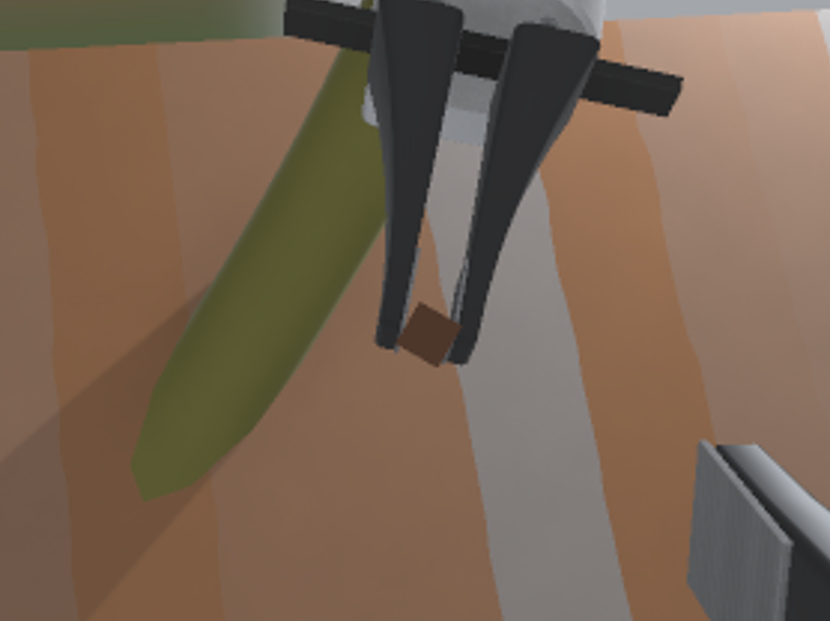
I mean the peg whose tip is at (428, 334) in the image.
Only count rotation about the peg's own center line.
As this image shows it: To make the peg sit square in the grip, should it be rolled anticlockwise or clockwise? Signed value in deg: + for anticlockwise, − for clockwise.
18
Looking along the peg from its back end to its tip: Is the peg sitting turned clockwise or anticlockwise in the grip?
Anticlockwise
